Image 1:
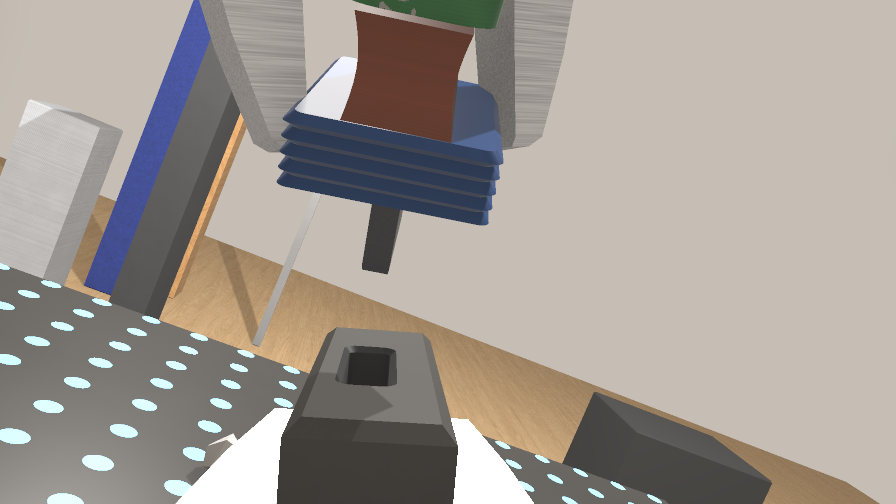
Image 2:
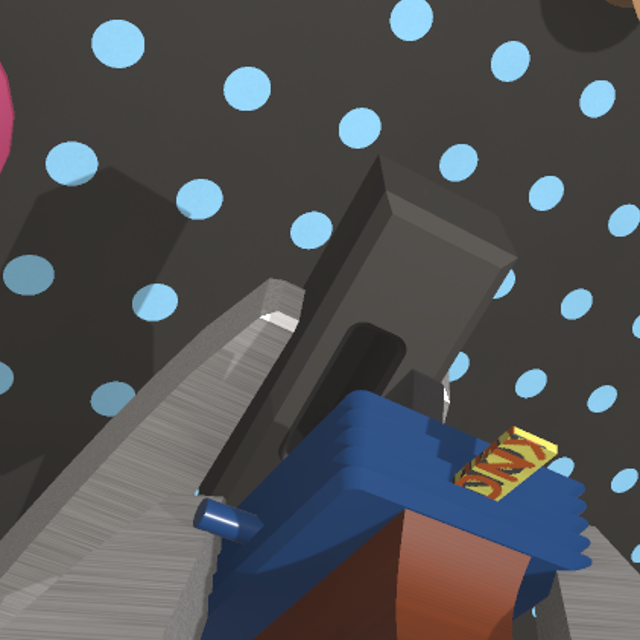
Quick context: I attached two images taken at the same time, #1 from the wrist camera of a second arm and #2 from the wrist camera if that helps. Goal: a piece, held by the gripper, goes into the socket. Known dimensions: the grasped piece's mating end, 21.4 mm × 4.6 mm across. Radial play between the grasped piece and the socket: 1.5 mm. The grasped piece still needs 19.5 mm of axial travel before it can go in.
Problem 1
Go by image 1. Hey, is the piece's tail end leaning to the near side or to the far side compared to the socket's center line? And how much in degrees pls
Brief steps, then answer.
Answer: If it were straight, the piece would be seen about 86° from end-on
It's seen about 63° from end-on
Its tail end leans 86 - 63 = 23° to the near side, so its tip points to the far side
Answer: 23° to the near side
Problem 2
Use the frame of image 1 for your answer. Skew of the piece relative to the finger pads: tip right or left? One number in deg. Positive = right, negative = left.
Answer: -2
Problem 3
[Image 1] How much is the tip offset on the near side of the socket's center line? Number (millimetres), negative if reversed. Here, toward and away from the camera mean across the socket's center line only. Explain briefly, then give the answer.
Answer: Image 1: tip at (382, 245), socket at (368, 363)
Image 2: tip at (383, 417), socket at (341, 401)
Let g be the gap along the axis, d the offset away from image 1's camera, and s the offset to the right in image 1
s ≈ 0.8 mm
In image 1 it looks 21.3 mm out along the axis: 0.97 g + 0.24 d = 21.3
In image 2 it looks 2.3 mm out along the axis: 0.48 g - 0.77 d + 0.43 s = 2.3
Solving: g = 19.6 mm, d = 9.7 mm
Answer: -9.7
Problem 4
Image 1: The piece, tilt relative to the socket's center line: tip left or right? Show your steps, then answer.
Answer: Tip at (382, 245)
30 mm back along its center line: (410, 82)
If it were straight, that would be at (395, 77)
The difference has a component of 14.6 px right
At about 5.91 px/mm, that's 14.6 / 5.91 = 2.5 mm
Its tail end leans asin(2.5 / 30) = 5° that way, so its tip points left
Answer: Left
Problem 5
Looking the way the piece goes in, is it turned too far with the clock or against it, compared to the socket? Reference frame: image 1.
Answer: With it
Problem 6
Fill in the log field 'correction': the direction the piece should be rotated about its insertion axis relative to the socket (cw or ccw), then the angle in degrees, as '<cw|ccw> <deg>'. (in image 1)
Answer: ccw 4
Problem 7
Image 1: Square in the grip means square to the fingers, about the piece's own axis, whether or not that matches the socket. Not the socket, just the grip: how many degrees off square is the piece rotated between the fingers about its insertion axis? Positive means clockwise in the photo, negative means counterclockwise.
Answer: 29°
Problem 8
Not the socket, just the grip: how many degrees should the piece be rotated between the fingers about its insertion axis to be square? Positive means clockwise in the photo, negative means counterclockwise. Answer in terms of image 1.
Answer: -29°
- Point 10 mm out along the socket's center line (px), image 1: (373, 305)
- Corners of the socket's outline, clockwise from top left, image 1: (350, 346), (390, 349), (390, 385), (340, 382)
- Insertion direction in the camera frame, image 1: [-0.09, 0.99, 0.08]
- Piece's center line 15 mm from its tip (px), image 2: (376, 515)
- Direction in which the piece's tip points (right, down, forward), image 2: [-0.03, -0.68, 0.73]
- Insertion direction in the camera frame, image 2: [-0.16, -0.35, 0.92]
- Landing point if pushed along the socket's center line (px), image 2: (376, 351)
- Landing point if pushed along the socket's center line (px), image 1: (373, 351)
